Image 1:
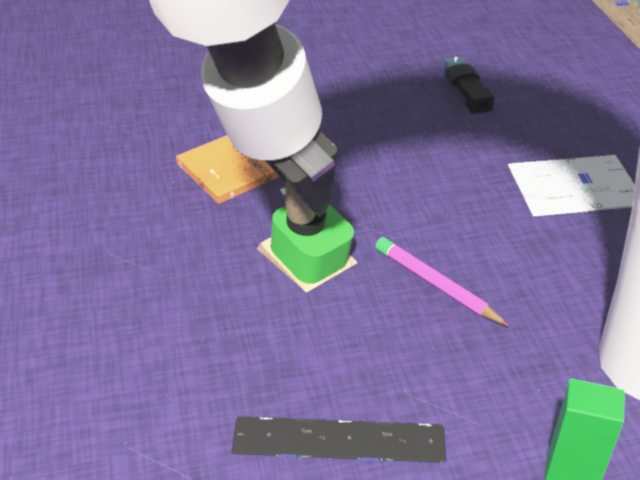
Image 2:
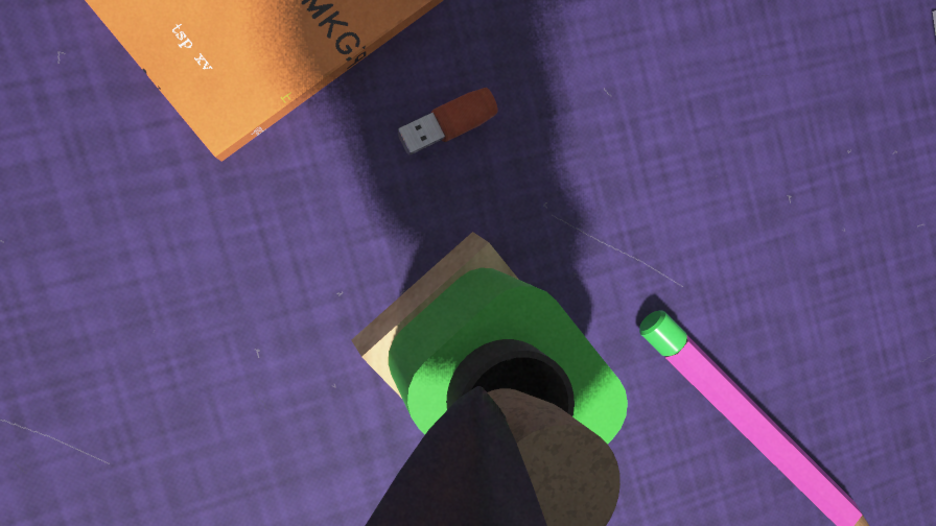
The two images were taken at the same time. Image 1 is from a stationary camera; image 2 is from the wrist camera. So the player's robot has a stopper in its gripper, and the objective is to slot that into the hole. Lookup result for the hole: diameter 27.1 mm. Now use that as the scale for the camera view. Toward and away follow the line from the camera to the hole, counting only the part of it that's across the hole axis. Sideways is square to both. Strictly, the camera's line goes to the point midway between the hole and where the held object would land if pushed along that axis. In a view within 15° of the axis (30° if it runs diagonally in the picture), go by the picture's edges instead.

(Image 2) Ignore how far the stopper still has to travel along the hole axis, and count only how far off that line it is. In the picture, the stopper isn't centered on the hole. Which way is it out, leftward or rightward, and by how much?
Leftward, 5.8 mm

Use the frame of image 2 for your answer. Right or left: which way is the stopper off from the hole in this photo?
It's off to the left.
